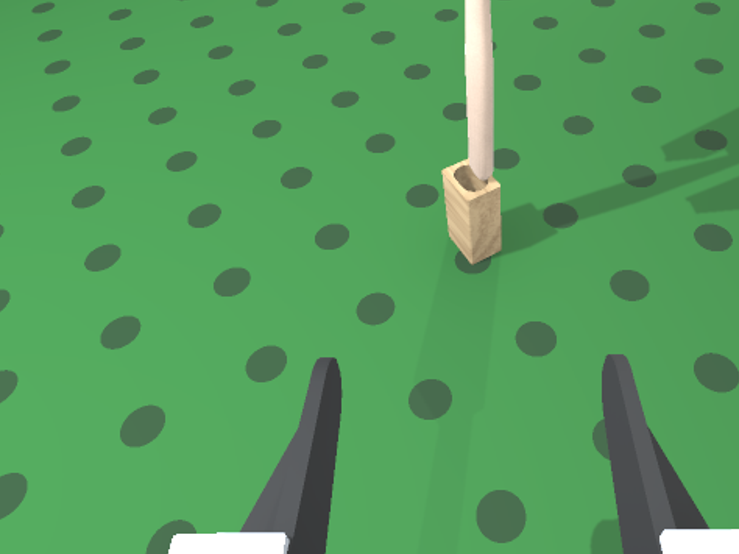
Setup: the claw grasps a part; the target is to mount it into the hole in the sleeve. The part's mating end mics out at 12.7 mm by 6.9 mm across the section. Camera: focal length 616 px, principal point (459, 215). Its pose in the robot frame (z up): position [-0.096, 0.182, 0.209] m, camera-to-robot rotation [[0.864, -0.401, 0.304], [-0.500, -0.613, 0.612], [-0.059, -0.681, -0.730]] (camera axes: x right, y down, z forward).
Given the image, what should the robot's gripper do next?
Move the part 4.5 mm left. Then slide it straight in.

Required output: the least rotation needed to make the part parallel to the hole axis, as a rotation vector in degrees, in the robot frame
[-1, -1, 0]

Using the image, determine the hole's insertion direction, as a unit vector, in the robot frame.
[0.00, 0.00, -1.00]
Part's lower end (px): (481, 174)
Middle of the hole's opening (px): (470, 178)
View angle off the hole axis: 46°
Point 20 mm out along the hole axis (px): (468, 141)

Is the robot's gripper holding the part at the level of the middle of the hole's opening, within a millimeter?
Yes
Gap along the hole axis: 0.2 mm
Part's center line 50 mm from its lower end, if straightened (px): (476, 75)
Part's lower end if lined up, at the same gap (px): (470, 177)
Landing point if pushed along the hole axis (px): (481, 174)
